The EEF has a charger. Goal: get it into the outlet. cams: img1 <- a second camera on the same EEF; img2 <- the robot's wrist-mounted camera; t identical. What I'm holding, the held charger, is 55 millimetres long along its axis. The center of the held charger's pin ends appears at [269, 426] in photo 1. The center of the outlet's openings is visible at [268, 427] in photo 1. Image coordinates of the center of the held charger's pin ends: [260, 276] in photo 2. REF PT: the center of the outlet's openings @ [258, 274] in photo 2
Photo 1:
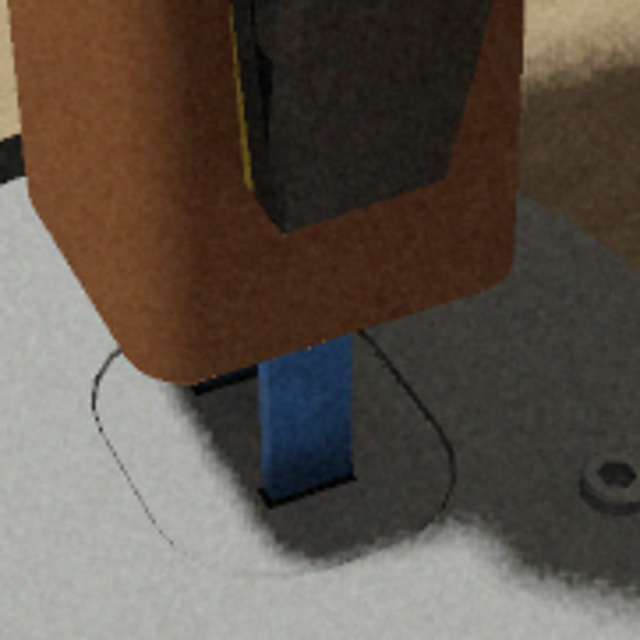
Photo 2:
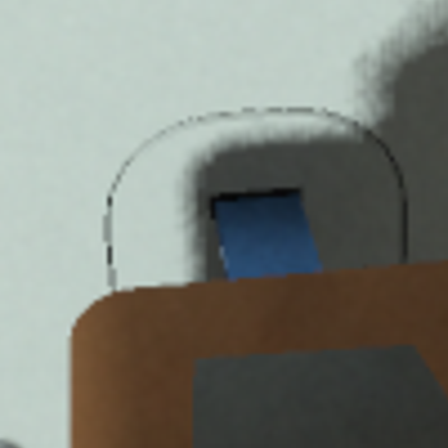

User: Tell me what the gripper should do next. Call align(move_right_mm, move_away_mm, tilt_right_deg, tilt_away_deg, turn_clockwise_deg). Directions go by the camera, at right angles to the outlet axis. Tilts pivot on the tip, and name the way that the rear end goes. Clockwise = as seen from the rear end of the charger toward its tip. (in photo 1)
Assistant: align(-0.1, 0.0, 0, 0, 0)
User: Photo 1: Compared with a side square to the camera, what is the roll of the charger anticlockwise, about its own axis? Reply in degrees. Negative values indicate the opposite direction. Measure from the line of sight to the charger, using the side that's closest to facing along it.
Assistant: 24
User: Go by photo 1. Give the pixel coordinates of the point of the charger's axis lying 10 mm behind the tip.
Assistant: [266, 323]
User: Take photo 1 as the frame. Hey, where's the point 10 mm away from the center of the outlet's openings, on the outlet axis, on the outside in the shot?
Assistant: [264, 324]
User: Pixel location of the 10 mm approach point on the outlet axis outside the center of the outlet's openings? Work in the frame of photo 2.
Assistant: [276, 353]
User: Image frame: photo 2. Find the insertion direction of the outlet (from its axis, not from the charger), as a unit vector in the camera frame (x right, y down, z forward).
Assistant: [-0.04, -0.43, 0.90]
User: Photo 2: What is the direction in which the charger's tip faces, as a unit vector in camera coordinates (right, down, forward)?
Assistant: [-0.04, -0.43, 0.90]
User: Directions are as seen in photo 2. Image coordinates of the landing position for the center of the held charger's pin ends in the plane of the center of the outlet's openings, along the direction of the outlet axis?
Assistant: [259, 275]
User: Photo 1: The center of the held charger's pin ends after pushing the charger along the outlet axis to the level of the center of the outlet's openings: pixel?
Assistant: [269, 428]
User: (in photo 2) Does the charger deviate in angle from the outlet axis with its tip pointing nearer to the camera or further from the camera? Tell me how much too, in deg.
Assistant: 0°
